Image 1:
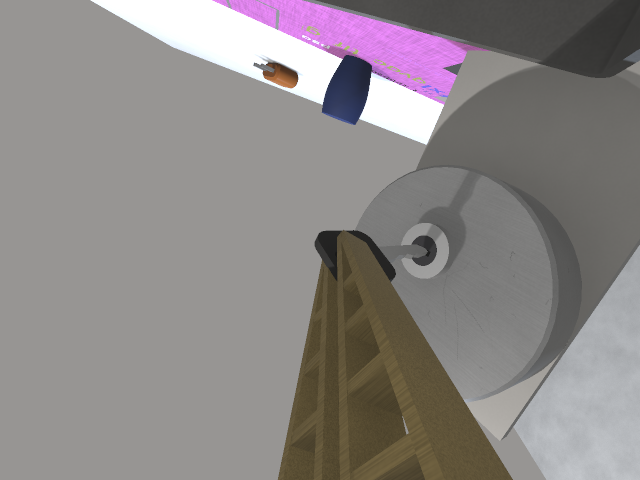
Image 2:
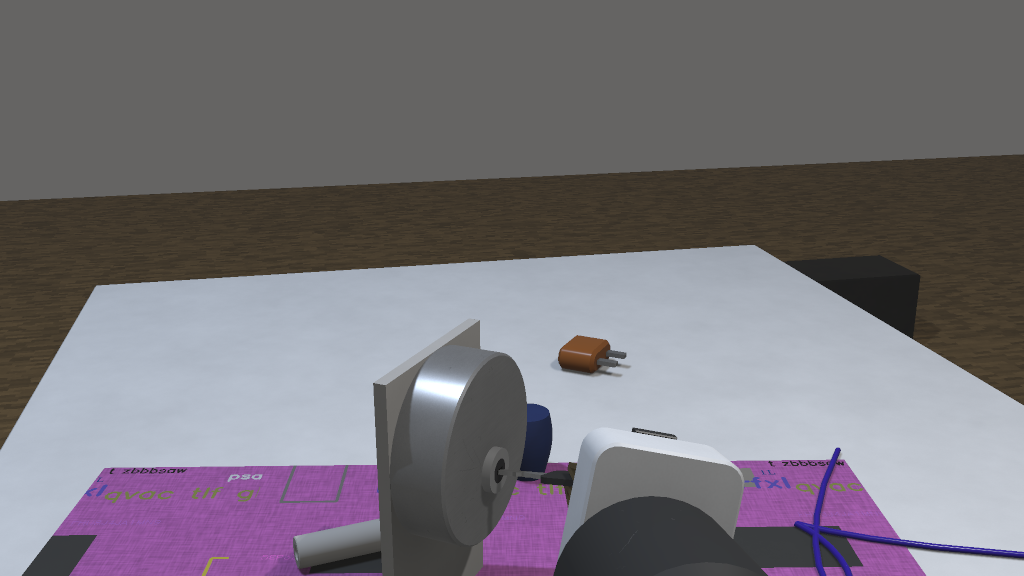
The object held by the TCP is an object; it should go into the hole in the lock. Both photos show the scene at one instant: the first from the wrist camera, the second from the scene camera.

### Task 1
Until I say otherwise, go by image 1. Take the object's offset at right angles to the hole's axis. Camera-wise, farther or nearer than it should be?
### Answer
Nearer

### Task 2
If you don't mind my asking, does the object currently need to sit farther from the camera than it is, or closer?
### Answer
farther

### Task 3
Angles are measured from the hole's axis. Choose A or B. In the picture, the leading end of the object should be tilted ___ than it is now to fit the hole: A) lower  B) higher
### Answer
A

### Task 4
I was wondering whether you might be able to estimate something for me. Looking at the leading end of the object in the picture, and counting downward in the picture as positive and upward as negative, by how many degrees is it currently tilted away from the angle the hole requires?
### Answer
-7°

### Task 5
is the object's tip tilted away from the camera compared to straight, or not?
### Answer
no

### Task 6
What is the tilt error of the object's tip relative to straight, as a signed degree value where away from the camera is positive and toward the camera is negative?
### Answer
-2°

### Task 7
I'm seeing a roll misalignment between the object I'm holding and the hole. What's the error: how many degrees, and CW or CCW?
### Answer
17° CW

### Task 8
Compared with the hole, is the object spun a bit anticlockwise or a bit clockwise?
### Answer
clockwise
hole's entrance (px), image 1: (423, 250)
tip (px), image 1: (425, 251)
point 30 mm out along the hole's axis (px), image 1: (374, 245)
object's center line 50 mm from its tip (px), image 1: (329, 259)
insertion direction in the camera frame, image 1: [0.77, 0.09, 0.63]
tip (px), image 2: (499, 472)
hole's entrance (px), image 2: (499, 470)
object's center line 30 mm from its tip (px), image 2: (553, 477)
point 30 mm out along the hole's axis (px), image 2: (553, 482)
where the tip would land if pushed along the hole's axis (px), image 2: (498, 472)
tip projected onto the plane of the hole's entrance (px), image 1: (425, 251)

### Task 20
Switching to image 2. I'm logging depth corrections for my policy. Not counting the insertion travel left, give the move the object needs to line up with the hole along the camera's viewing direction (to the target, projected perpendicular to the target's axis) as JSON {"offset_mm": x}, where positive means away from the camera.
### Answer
{"offset_mm": 1.1}

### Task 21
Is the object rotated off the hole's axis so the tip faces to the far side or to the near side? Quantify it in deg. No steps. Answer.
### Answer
far side, 4°
